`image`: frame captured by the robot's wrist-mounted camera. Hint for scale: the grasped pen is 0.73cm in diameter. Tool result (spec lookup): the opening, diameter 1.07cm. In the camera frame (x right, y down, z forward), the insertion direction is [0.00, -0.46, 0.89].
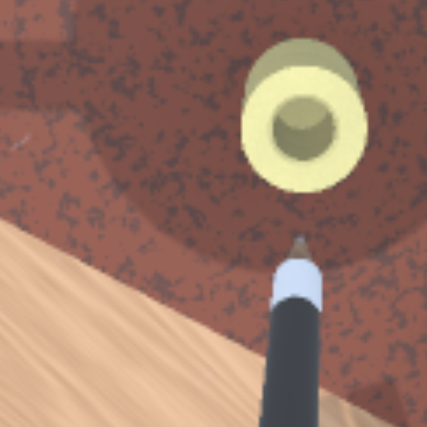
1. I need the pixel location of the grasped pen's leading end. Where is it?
(300, 237)
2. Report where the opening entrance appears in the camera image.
(303, 130)
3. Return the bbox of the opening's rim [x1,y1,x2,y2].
[272, 98, 335, 161]
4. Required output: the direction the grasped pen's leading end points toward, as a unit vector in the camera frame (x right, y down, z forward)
[0.04, -0.53, 0.85]
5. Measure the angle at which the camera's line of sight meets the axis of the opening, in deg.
13
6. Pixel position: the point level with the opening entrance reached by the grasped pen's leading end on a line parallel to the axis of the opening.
(299, 205)
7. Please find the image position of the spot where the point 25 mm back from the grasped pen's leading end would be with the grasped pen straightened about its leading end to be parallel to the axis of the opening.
(303, 290)
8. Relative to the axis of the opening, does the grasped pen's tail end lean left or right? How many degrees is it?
2° left
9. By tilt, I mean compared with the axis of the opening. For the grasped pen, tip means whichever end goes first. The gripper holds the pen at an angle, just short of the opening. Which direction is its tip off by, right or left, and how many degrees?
Right, 2 degrees
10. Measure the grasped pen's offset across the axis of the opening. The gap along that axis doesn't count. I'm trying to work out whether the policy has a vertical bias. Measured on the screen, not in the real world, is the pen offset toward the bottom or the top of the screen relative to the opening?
Bottom
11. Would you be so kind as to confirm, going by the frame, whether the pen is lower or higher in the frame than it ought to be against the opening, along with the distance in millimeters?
Lower, 13.1 mm
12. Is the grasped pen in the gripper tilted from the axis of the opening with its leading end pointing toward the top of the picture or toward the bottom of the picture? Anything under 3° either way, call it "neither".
Up
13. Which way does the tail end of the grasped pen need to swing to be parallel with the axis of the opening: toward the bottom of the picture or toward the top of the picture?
Up
